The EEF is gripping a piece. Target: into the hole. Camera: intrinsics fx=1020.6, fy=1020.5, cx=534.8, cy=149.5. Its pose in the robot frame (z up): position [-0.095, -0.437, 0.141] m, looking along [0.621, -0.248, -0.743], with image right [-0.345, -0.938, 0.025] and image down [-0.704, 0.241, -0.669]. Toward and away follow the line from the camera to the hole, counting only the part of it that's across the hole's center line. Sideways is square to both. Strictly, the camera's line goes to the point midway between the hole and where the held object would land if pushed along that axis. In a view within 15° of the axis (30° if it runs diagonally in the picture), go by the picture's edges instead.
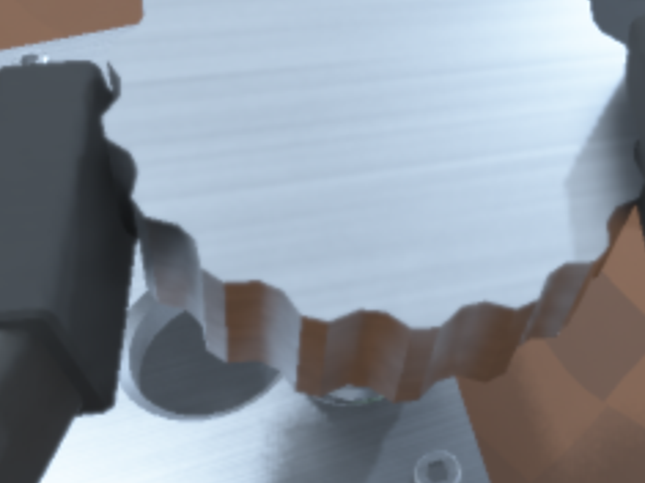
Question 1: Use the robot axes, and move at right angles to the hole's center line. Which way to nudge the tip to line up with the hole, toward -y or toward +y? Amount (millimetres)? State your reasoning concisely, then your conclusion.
Move to the right ≈ -16.5 mm, along [0.05, -1.00, 0.00]
Move further from the camera ≈ 8.5 mm, along [1.00, 0.05, 0.00]
y: -16.5 × -1.0 + 8.5 × 0.05 = 16.9 mm
Answer: +y, 16.9 mm
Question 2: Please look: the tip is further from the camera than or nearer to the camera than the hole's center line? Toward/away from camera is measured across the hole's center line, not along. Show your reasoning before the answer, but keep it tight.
Tip at [351, 335], hole at [209, 336]
Gap along the axis ≈ 2.7 mm
Pushed straight in, it lands at [353, 346]
Its miss has a component of 56.0 px nearer to the camera
Scale that way ≈ 6.59 px/mm
Offset = 56.0 / 6.59 = 8.5 mm
Answer: Nearer
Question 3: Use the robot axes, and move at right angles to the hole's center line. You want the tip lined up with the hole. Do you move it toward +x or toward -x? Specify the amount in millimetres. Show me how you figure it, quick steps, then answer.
Move to the right ≈ -16.5 mm, along [0.05, -1.00, 0.00]
Move further from the camera ≈ 8.5 mm, along [1.00, 0.05, 0.00]
x: -16.5 × 0.05 + 8.5 × 1.0 = 7.7 mm
Answer: +x, 7.7 mm
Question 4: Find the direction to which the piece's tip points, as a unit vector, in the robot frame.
[0.13, 0.16, -0.98]
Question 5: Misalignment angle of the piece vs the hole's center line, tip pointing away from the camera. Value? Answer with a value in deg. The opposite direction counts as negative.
8
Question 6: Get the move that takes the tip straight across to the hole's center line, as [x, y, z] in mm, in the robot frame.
[7.6, 16.9, 0.0]
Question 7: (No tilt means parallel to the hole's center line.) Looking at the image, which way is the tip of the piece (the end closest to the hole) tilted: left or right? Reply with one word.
left
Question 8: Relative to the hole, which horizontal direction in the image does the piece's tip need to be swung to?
Right
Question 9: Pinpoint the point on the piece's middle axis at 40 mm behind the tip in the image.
[383, 140]
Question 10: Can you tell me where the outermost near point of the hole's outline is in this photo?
[226, 404]
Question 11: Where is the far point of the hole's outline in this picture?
[193, 274]
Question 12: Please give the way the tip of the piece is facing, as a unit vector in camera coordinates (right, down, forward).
[-0.21, 0.60, 0.77]
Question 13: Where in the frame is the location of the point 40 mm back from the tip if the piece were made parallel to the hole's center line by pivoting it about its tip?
[305, 113]
